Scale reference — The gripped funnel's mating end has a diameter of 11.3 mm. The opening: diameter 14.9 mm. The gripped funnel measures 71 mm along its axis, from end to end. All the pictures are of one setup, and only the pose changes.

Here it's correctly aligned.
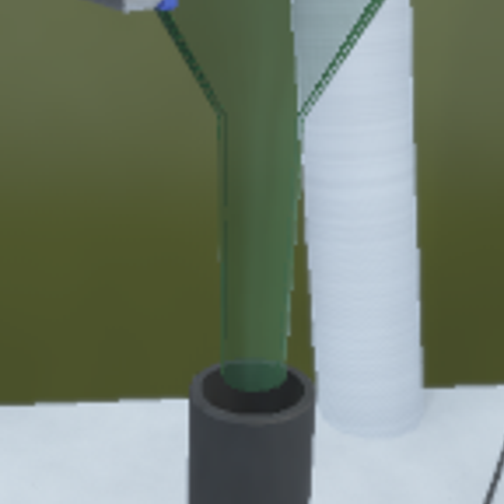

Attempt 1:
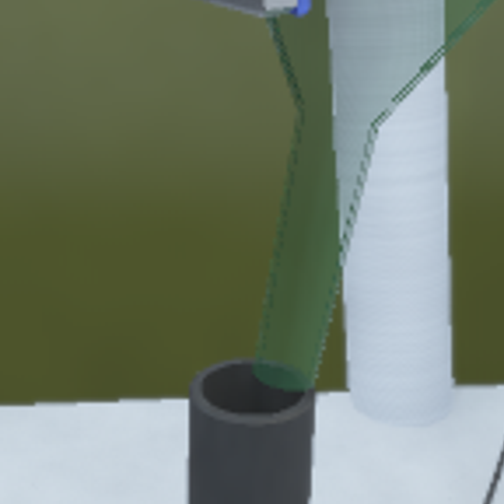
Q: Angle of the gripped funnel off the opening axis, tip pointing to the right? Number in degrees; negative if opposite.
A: -9

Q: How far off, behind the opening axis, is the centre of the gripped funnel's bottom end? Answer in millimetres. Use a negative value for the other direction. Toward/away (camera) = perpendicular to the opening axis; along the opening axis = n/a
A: 1.4

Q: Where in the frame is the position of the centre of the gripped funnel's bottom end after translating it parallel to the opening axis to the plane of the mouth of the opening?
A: (283, 384)

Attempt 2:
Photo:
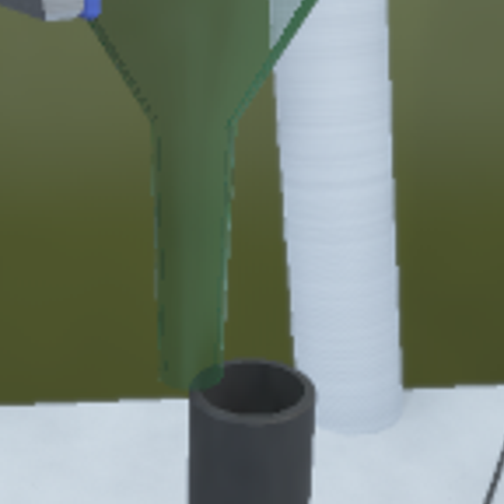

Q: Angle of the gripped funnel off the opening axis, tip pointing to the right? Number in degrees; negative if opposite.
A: 0

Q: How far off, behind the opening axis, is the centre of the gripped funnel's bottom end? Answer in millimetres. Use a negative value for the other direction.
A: 3.2

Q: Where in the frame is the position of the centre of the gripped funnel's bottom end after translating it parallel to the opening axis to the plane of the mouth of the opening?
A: (190, 376)

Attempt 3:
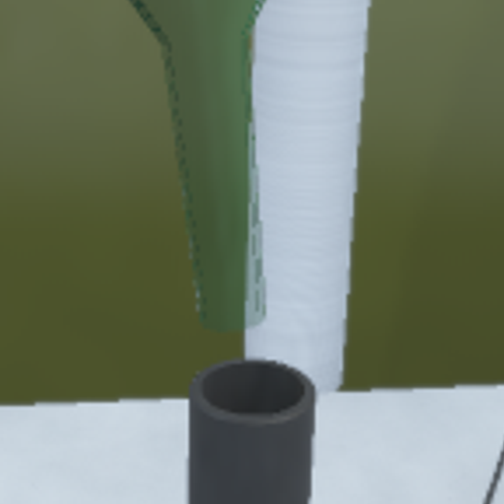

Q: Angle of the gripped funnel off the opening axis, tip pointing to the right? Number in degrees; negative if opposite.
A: 7

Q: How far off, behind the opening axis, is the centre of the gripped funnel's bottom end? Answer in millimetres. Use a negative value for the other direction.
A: -1.4

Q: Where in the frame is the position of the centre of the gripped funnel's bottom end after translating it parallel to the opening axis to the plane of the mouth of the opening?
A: (231, 392)

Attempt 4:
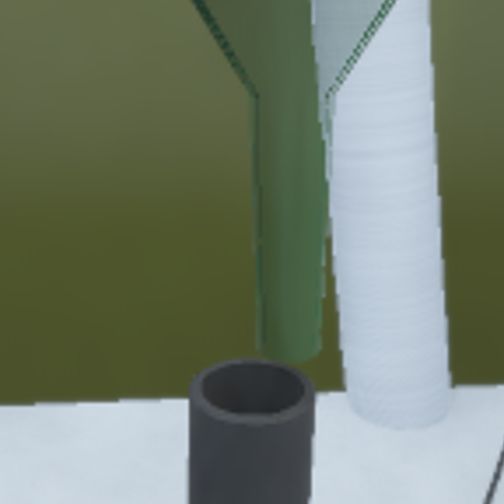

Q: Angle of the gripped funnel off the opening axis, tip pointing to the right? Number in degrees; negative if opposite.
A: 2

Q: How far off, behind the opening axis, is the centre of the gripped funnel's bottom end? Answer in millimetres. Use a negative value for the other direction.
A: 4.8

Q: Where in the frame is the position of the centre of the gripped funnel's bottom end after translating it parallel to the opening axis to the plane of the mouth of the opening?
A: (287, 372)
